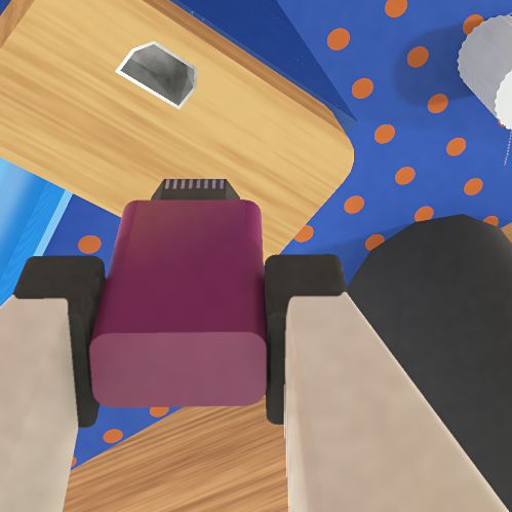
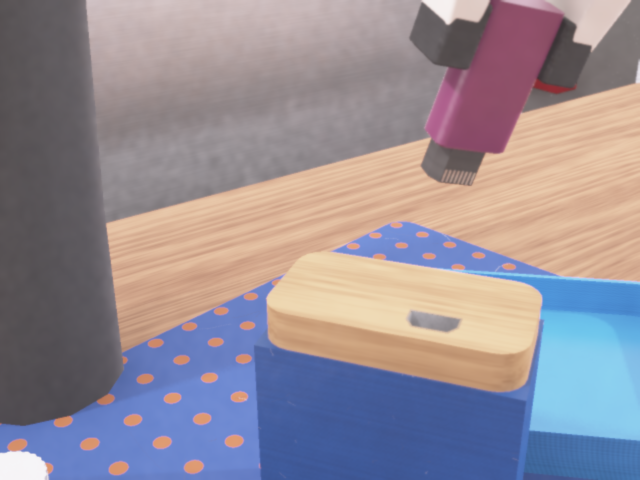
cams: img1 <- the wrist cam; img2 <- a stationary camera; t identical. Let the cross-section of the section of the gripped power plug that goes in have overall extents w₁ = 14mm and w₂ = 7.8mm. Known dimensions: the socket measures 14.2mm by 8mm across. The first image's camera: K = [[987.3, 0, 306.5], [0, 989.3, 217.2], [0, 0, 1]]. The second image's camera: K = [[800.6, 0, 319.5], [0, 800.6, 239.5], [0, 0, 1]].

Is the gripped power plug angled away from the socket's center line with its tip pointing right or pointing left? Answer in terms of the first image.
right
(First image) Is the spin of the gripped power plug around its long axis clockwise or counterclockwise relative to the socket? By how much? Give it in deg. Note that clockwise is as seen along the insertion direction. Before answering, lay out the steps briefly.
Across its tip, its midline runs from (151, 201) to (239, 200)
Matched to the socket, that would run from (160, 175) to (230, 225)
So it's rolled about 38° counterclockwise
Answer: counterclockwise, 38°
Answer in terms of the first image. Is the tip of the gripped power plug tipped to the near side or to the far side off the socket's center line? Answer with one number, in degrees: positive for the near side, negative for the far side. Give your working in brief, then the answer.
Tip at (195, 200)
30 mm back along its center line: (186, 295)
If it were straight, that would be at (240, 323)
The difference has a component of 39.2 px to the near side
At about 5.56 px/mm, that's 39.2 / 5.56 = 7.1 mm
Its tail end leans asin(7.1 / 30) = 14° that way, so its tip points to the far side
Answer: -14
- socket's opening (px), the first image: (161, 72)
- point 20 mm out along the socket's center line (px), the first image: (181, 124)
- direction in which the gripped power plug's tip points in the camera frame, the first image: [-0.06, -0.43, 0.90]
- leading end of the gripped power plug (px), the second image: (449, 177)
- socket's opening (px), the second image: (432, 321)
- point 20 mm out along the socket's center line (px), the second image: (436, 259)
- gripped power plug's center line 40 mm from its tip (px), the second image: (509, 30)
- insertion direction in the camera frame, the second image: [0.01, 0.90, 0.44]
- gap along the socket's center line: 43.3 mm
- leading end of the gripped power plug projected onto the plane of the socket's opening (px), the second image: (439, 319)
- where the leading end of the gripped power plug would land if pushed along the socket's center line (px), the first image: (150, 76)
